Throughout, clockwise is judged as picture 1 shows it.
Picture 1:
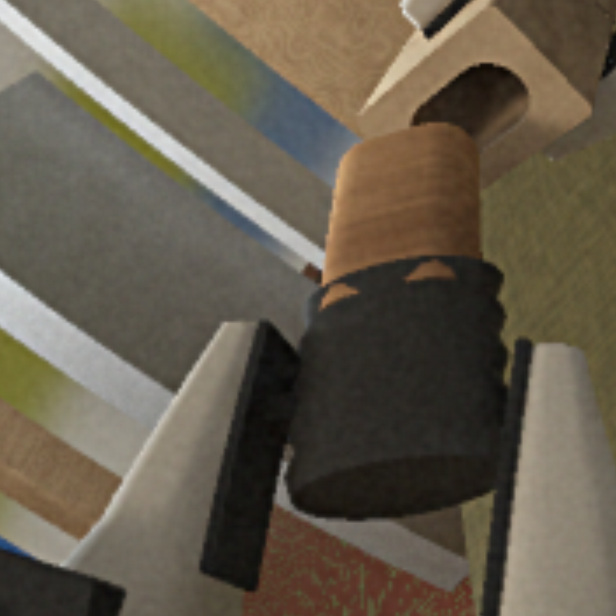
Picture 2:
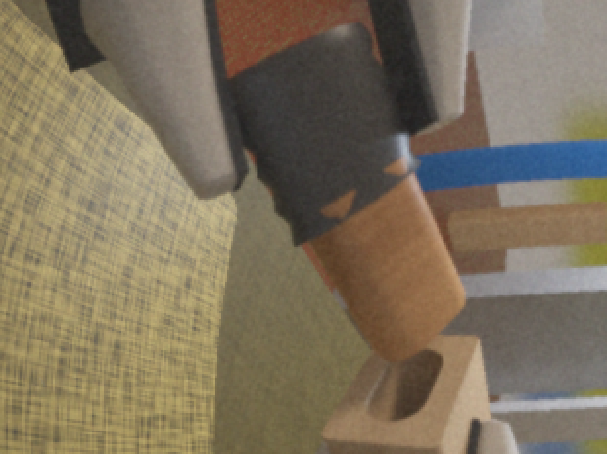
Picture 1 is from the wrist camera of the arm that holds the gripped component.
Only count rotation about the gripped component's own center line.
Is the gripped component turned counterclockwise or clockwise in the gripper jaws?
Counterclockwise

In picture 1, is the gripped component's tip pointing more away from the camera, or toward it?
Away

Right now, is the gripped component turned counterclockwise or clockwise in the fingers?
Counterclockwise
